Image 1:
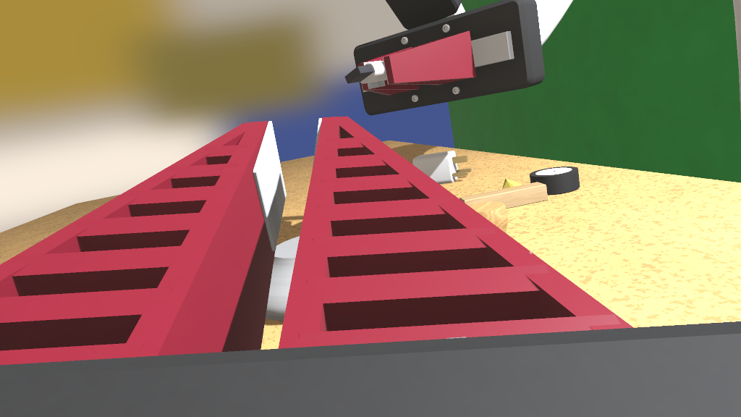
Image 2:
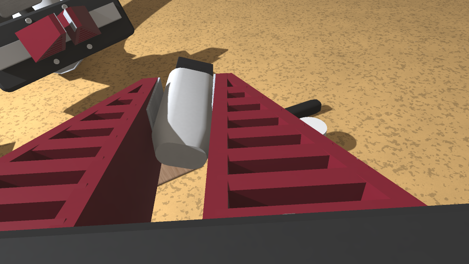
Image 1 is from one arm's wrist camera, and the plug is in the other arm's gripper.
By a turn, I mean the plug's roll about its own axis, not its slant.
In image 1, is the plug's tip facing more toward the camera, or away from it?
Toward

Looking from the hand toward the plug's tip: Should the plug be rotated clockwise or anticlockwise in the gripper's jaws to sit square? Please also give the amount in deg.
Anticlockwise, 18°
